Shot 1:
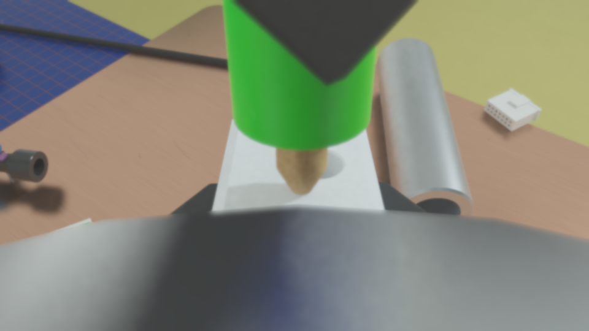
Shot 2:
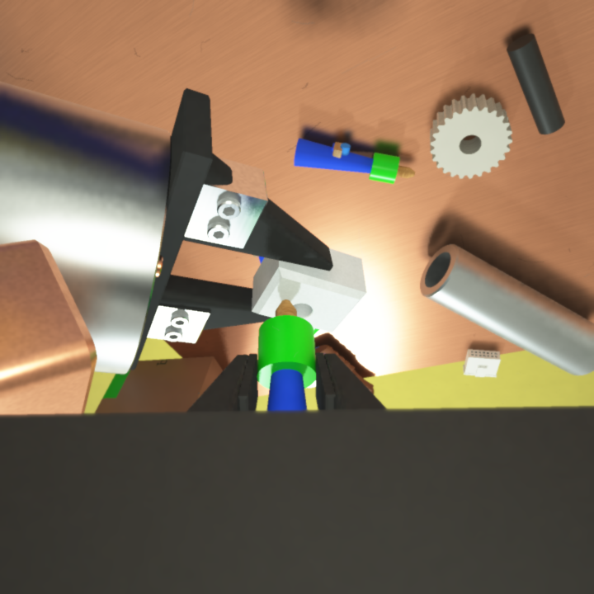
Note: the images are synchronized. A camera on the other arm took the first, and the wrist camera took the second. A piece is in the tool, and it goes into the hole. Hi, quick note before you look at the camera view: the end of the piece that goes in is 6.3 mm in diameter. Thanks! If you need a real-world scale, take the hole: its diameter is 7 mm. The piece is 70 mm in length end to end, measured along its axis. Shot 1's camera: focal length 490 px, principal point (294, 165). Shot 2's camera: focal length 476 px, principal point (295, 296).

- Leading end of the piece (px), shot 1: (301, 188)
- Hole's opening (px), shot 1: (317, 163)
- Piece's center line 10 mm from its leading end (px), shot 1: (301, 119)
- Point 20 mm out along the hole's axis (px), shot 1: (320, 16)
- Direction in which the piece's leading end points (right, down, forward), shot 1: [0.01, 0.82, 0.57]
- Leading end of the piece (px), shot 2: (285, 302)
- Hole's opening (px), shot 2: (301, 311)
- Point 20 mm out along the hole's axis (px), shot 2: (303, 368)
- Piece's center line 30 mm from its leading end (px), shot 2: (286, 393)
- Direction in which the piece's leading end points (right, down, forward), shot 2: [-0.02, -0.77, 0.64]
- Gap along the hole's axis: 0.0001 m
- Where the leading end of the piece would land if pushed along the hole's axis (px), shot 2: (285, 301)
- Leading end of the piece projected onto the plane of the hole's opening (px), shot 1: (301, 189)
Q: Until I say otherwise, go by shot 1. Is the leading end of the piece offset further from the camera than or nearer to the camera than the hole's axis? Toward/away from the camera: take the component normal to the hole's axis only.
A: Nearer
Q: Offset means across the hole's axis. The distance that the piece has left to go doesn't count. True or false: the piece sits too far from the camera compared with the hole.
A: False
